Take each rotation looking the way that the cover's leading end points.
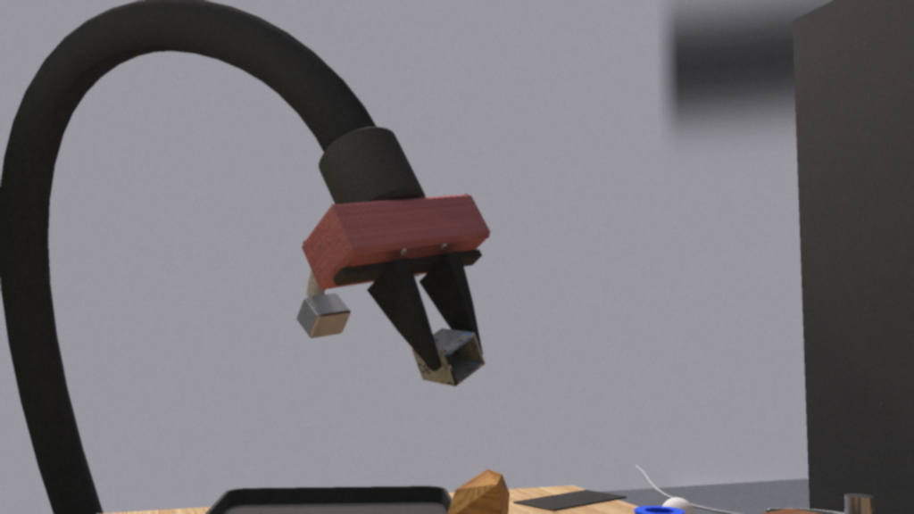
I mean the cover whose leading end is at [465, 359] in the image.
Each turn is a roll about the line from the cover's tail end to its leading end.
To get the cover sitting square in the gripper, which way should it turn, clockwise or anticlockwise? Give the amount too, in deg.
Anticlockwise, 19.6°
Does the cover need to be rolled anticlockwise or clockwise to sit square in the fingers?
Anticlockwise
